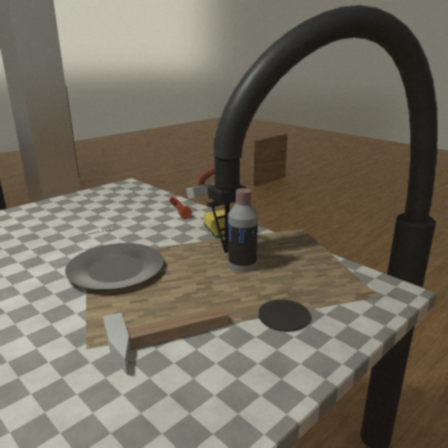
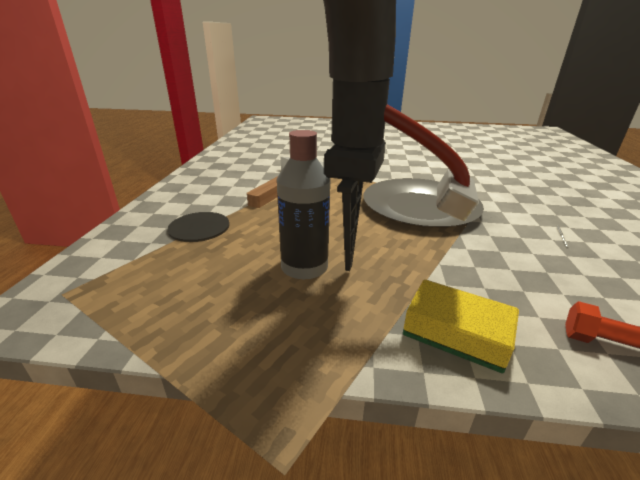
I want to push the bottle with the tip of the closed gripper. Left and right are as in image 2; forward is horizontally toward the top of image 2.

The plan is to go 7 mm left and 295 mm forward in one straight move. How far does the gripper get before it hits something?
All the way
